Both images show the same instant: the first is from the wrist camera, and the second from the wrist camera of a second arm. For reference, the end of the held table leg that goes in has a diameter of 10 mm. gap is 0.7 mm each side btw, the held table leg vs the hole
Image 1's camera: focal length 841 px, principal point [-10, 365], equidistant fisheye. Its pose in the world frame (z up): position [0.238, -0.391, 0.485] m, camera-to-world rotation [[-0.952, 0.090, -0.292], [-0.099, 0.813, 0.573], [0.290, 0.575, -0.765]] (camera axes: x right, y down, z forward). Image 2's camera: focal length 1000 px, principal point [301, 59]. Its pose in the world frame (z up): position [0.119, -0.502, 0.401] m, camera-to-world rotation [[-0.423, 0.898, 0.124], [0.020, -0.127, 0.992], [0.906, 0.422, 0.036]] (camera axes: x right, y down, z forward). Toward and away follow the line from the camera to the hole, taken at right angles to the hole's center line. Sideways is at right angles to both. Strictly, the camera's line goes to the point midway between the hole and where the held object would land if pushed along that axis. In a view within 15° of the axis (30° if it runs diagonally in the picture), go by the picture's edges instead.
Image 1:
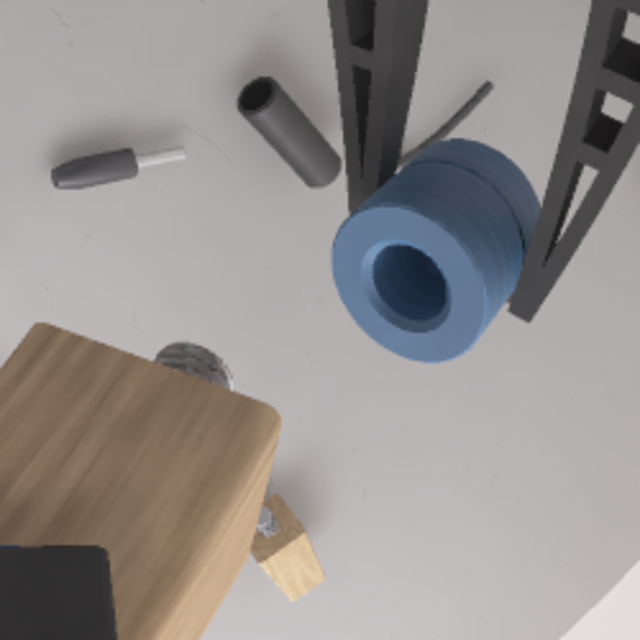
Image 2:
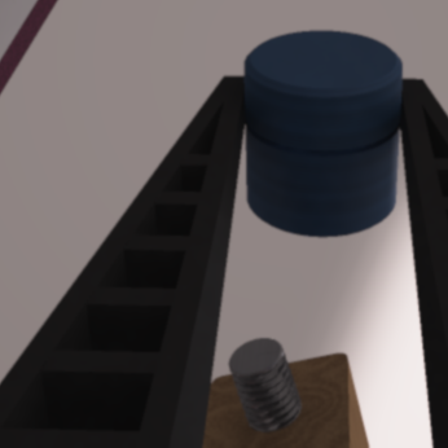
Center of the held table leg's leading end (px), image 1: [195, 374]
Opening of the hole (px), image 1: [405, 287]
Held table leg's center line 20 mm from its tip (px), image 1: [113, 501]
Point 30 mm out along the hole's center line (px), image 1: [278, 419]
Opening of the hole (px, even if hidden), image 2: [321, 196]
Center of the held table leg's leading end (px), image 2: [255, 355]
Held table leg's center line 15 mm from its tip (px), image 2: [278, 423]
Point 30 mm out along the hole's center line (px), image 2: [318, 349]
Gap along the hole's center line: 31.2 mm
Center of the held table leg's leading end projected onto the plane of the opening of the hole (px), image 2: [252, 197]
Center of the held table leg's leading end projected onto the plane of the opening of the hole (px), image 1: [337, 248]
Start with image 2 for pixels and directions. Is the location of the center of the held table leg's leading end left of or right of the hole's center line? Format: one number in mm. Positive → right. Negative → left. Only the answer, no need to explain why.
-10.8
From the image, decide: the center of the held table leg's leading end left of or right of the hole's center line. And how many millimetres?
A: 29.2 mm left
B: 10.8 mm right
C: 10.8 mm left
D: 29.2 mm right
C
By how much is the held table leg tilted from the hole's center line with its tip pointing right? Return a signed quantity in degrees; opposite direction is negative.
-15
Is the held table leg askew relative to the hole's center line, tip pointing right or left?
Left
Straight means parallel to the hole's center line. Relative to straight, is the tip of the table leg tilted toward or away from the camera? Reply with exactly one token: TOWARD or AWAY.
AWAY
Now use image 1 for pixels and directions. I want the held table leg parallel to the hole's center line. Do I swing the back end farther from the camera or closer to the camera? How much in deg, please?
Farther, 8°
